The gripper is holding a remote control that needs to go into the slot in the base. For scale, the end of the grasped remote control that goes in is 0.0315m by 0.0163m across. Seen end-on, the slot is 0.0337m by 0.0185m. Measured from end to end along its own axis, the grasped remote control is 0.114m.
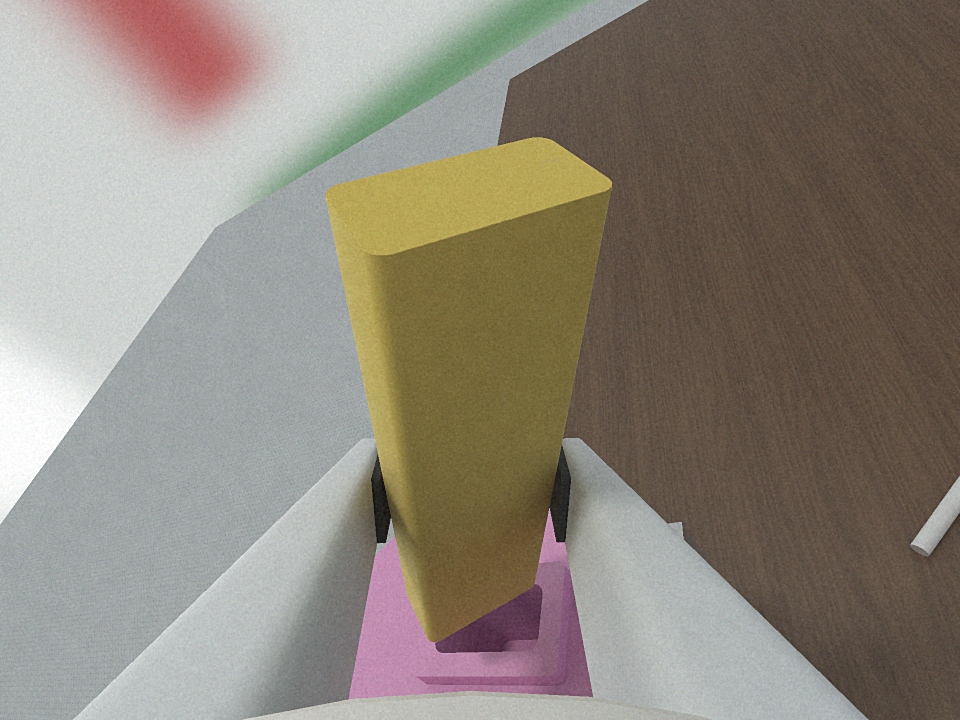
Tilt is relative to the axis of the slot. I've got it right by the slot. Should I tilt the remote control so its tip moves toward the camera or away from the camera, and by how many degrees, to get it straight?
Tip toward the camera, 27°

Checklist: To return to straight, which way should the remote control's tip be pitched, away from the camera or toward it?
The tip should be pitched 27° toward the camera.

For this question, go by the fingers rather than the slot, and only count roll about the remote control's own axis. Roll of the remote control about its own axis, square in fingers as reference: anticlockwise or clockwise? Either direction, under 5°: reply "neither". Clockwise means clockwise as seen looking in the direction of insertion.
Anticlockwise

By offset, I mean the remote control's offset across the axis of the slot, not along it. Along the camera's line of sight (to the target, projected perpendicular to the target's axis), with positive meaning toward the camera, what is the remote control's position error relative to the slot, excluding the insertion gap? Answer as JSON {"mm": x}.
{"mm": 5.1}

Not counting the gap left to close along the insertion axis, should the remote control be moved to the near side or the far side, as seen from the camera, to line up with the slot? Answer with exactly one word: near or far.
far

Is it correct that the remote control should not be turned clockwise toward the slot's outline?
No

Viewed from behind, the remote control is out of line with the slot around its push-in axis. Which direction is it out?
Counterclockwise
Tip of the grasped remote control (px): (471, 586)
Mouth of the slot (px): (487, 618)
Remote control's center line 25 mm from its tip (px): (471, 541)
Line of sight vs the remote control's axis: 22°
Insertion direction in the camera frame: [0.50, 0.69, 0.53]
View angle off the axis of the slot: 39°
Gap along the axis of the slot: 19.4 mm
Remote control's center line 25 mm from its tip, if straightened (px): (418, 536)
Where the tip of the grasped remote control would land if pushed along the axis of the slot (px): (506, 618)
